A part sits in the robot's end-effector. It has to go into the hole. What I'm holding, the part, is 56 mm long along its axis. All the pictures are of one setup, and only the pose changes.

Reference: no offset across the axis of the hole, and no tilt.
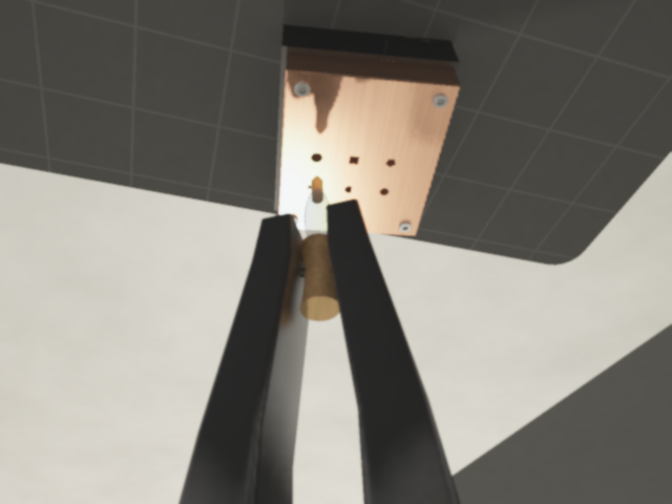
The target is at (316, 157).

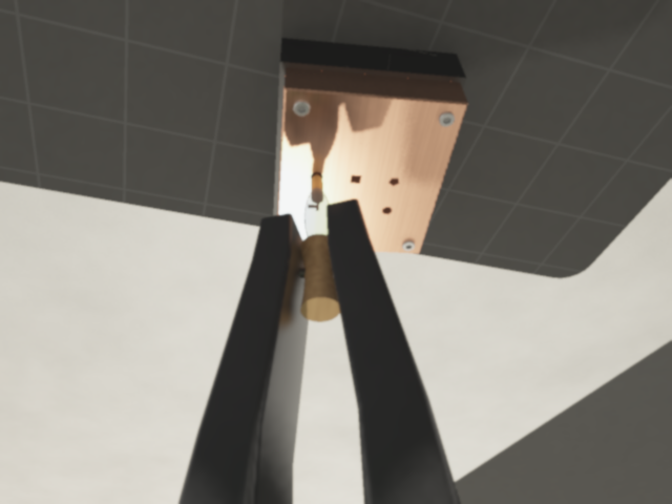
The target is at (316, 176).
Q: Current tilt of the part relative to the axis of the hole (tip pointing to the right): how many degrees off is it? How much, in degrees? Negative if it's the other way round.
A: 0

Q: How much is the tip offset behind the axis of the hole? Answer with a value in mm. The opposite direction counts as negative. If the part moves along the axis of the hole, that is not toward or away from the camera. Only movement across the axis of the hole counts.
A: 0

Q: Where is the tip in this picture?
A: (316, 177)

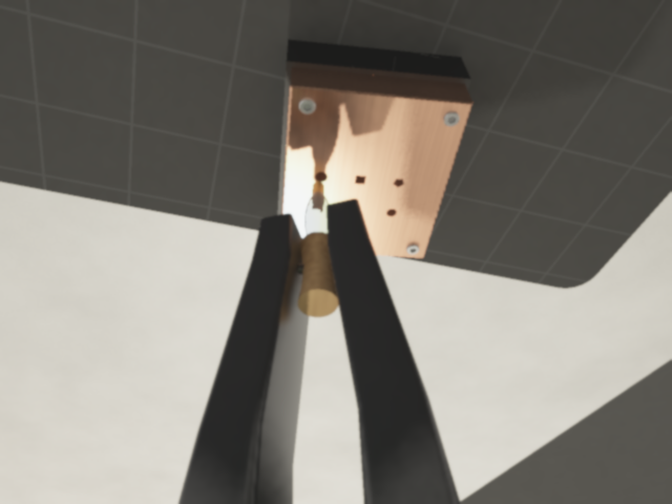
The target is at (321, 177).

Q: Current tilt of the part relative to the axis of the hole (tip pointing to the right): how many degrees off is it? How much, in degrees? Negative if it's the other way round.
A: 1

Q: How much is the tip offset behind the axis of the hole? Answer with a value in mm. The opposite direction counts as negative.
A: 2

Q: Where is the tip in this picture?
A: (318, 183)

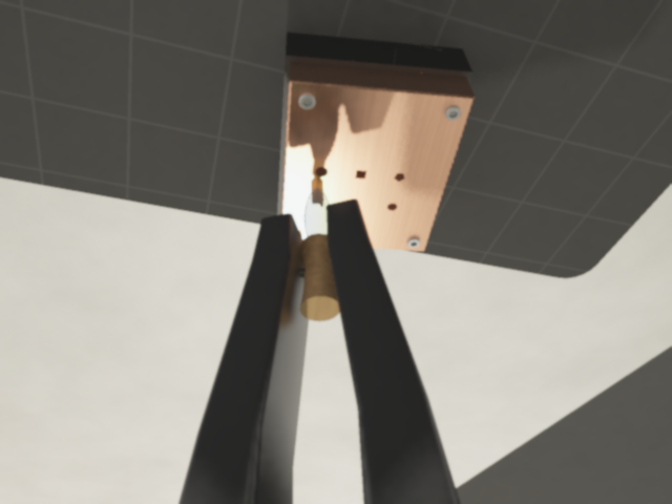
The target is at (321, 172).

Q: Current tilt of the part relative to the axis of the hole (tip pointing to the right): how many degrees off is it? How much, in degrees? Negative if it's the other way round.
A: 0

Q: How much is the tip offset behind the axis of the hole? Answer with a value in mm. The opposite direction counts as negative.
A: 2

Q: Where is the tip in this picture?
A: (317, 177)

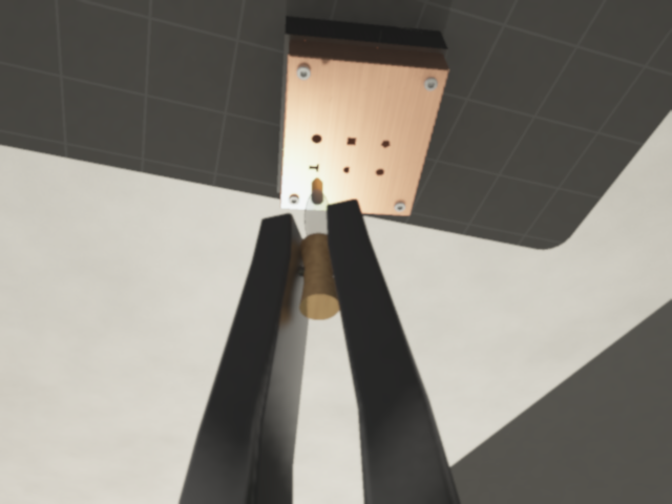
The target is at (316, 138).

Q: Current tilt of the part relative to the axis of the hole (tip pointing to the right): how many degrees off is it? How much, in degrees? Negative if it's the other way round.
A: 0

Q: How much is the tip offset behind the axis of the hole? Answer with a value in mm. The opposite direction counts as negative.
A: -3

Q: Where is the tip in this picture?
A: (316, 179)

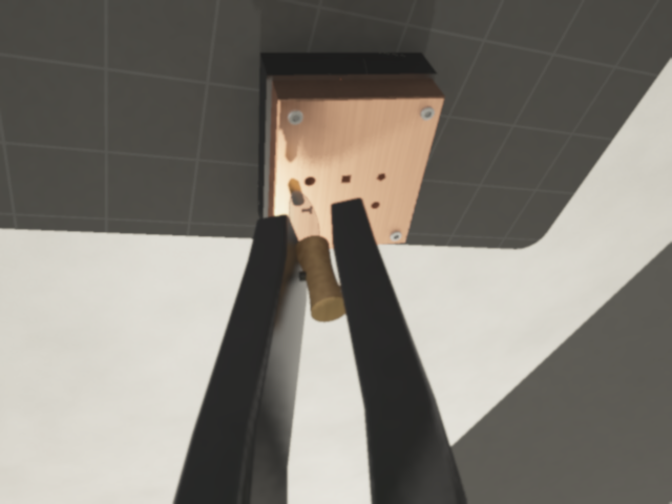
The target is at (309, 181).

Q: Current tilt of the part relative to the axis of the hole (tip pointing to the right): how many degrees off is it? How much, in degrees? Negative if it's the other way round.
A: 0

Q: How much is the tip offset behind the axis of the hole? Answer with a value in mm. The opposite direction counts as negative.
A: -7

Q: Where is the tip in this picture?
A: (292, 180)

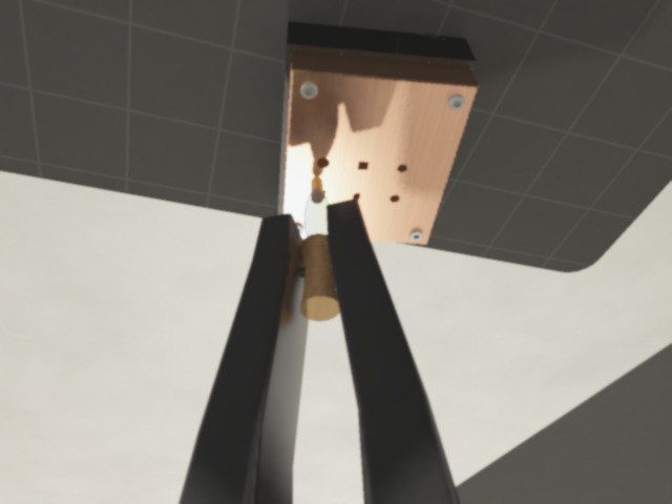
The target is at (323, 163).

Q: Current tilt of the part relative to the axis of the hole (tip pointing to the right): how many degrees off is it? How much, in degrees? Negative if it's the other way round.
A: 0

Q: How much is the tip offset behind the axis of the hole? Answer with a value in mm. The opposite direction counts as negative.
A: 6

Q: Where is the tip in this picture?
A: (316, 177)

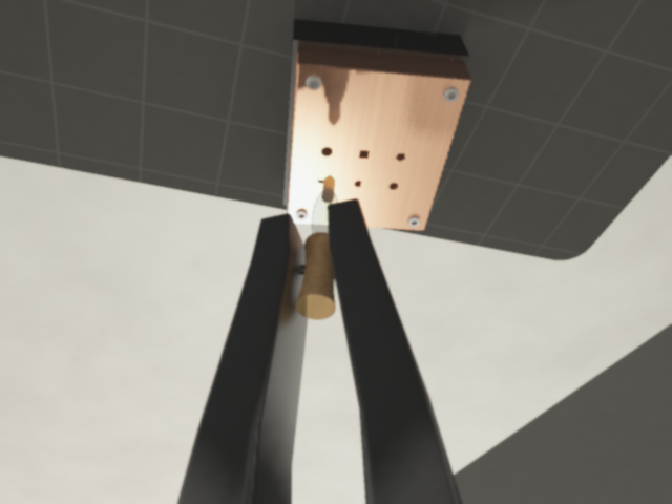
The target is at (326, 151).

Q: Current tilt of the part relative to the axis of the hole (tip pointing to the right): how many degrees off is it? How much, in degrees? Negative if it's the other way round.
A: 6

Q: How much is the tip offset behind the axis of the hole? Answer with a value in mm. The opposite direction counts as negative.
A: 1

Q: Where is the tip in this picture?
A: (329, 177)
